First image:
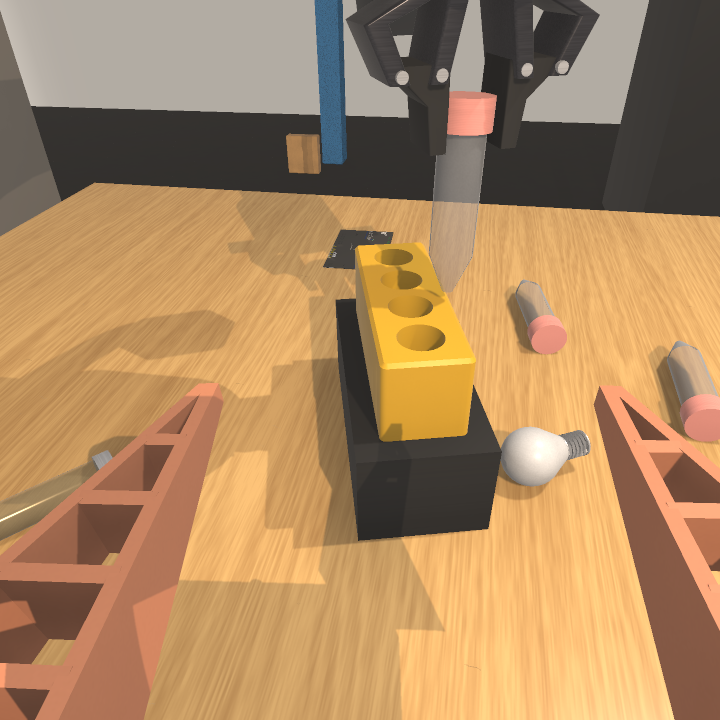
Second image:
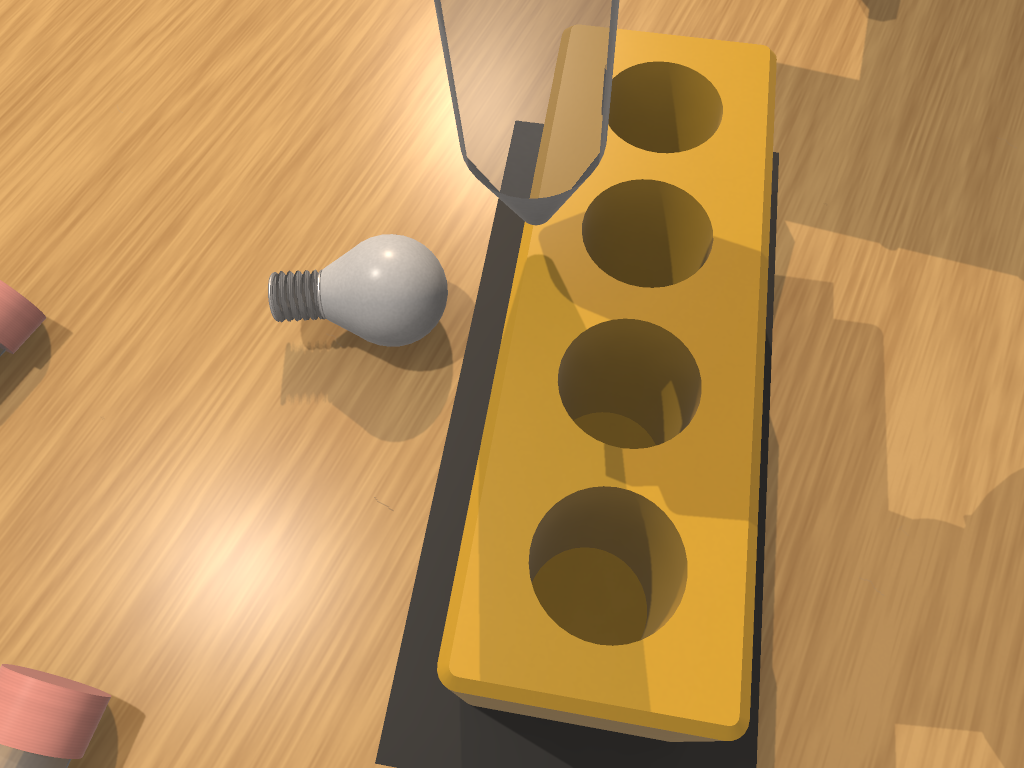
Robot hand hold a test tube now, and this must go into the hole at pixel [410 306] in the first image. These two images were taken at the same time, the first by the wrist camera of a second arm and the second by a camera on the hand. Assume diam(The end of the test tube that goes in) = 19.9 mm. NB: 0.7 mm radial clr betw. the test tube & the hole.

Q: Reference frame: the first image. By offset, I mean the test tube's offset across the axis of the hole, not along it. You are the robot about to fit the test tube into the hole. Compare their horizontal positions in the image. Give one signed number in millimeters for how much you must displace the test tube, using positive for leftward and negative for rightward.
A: +16.7 mm
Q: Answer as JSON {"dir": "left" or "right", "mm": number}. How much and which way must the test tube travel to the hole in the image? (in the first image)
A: {"dir": "left", "mm": 16.7}
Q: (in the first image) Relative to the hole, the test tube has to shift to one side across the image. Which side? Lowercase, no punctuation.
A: left
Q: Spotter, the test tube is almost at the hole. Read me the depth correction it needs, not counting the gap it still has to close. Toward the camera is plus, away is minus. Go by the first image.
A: +7.0 mm
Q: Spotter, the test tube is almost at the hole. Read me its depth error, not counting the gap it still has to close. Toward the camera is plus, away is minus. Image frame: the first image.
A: -7.0 mm
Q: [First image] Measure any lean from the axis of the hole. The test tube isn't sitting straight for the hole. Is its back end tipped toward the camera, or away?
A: Away
